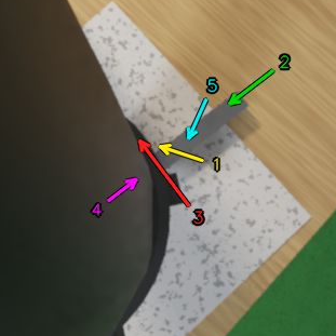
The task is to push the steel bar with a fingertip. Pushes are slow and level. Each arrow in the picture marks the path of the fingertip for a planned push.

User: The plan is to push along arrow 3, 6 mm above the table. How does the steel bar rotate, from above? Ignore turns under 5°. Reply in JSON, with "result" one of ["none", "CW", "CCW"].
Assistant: {"result": "CW"}
